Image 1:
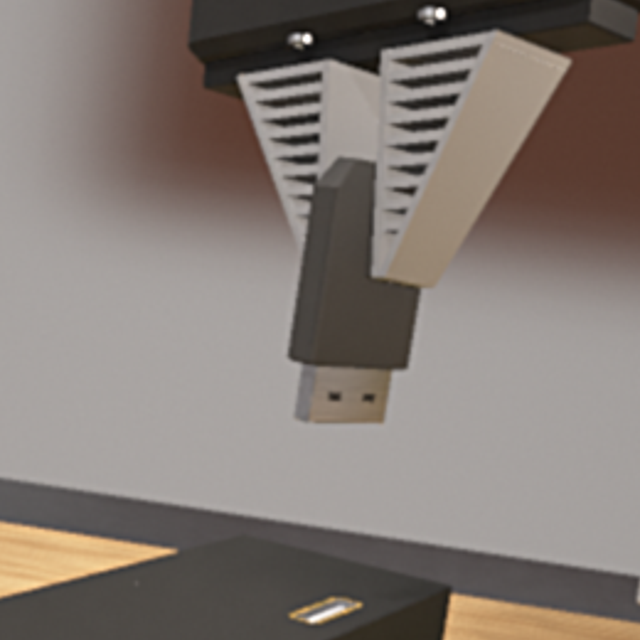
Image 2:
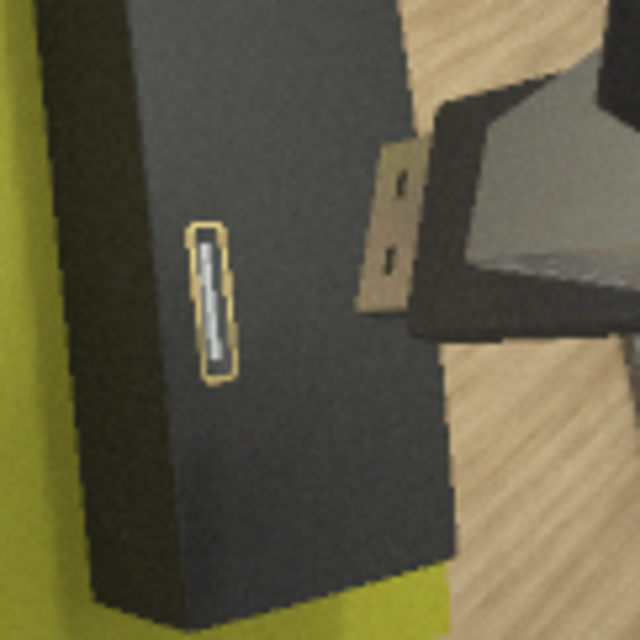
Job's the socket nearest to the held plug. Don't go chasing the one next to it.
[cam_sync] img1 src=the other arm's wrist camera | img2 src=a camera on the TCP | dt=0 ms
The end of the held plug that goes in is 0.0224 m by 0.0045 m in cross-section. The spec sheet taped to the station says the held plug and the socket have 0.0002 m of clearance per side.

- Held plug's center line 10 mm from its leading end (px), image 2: [433, 223]
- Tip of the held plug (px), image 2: [381, 231]
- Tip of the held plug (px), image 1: [339, 421]
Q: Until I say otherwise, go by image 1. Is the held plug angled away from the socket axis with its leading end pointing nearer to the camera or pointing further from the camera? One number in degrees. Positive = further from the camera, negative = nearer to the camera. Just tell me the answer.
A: 0
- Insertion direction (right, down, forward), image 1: [-0.13, 0.98, 0.15]
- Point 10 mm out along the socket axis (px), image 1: [333, 563]
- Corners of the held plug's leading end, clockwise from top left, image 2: [381, 143], [407, 153], [381, 320], [354, 312]
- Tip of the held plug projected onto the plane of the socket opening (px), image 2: [210, 255]
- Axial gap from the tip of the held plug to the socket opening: 40 mm
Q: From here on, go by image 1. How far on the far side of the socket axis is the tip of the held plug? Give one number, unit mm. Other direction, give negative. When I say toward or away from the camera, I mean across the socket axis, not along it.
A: -6
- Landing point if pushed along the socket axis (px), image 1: [310, 615]
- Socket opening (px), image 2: [213, 301]
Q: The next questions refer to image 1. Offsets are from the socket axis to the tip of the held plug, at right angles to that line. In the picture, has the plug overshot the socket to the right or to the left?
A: It has overshot to the left.
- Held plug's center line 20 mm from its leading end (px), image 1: [355, 322]
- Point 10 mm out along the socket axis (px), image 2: [250, 298]
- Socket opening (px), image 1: [326, 610]
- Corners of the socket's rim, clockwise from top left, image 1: [292, 616], [338, 598], [359, 604], [314, 622]
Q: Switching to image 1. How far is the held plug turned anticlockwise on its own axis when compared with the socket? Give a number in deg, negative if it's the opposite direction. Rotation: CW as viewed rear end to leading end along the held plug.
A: -20
